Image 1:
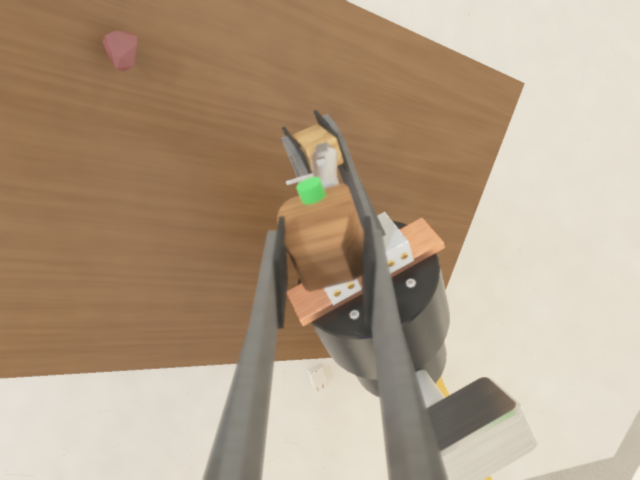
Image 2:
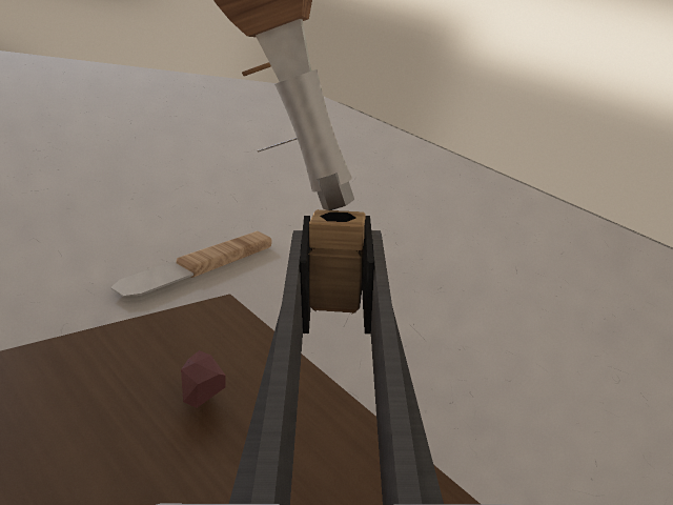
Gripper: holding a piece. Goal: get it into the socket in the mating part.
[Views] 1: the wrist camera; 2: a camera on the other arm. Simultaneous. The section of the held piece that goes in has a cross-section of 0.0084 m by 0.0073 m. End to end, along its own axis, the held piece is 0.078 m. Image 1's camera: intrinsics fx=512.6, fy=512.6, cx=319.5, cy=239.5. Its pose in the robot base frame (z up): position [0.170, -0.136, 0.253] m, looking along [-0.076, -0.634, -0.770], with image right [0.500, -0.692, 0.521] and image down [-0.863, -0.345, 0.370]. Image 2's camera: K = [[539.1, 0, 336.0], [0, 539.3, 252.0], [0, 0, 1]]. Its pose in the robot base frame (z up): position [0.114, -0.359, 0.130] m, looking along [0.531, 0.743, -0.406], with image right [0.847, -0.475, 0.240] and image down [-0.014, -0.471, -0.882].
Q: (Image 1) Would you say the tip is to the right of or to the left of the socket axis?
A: left
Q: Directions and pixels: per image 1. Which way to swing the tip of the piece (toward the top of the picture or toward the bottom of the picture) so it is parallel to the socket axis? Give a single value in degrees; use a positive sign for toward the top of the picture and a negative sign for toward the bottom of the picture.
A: -6
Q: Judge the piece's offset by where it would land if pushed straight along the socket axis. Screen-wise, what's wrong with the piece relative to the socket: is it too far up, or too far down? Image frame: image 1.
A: It's too far up on the screen.
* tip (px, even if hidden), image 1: (324,151)
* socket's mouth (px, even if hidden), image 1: (325,156)
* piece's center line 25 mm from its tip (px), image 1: (324,179)
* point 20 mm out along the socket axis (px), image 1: (343,172)
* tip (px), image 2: (338,204)
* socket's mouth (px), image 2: (338,216)
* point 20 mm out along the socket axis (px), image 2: (340,134)
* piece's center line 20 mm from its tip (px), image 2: (312,127)
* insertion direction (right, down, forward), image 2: [-0.03, 0.94, 0.35]
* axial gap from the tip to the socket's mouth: 2 mm
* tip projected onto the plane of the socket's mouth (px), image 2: (338,213)
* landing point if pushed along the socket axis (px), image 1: (322,149)
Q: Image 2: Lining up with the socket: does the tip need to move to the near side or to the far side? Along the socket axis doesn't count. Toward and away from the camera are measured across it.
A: near side
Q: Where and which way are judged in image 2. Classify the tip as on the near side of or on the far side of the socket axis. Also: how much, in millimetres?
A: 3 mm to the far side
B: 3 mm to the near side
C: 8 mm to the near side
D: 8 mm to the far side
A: A
